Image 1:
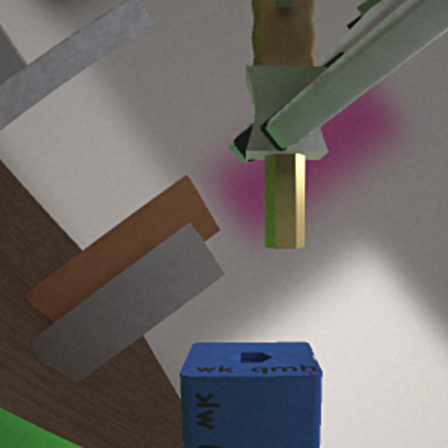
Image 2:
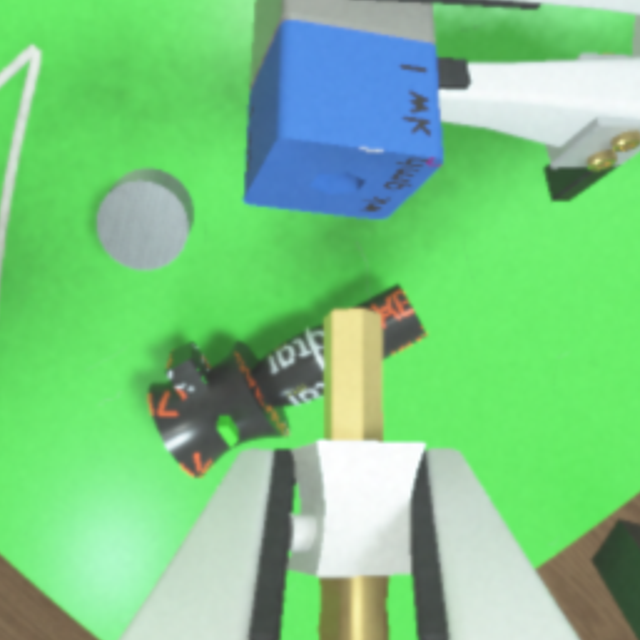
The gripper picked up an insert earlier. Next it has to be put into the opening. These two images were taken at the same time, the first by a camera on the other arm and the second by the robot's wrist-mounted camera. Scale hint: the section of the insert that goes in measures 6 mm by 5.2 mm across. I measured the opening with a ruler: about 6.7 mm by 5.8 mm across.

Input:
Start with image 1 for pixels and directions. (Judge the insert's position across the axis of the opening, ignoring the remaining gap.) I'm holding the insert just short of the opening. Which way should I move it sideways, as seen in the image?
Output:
Left.
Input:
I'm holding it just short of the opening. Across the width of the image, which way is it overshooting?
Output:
To the right.
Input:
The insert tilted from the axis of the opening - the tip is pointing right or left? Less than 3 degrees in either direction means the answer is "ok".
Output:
ok
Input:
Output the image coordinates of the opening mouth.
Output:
(251, 357)
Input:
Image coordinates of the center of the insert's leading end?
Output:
(284, 247)
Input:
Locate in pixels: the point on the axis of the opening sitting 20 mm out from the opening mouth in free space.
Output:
(250, 225)
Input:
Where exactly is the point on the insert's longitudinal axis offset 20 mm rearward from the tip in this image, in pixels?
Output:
(284, 114)
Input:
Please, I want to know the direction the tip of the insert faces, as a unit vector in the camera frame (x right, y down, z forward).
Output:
[0.00, 1.00, 0.03]
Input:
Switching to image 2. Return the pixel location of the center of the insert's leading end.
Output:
(352, 315)
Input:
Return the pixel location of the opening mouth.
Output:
(337, 183)
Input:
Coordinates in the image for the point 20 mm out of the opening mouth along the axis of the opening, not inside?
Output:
(337, 355)
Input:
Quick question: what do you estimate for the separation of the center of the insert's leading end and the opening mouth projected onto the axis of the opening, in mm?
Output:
16.7 mm
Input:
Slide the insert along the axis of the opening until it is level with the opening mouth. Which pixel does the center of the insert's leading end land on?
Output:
(351, 166)
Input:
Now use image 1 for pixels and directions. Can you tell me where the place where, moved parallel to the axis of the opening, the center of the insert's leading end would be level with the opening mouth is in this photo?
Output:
(284, 356)
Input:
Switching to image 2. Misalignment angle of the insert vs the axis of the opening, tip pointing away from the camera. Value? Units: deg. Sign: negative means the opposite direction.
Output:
1
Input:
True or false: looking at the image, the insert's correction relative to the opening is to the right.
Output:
False
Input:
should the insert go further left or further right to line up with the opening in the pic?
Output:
further left
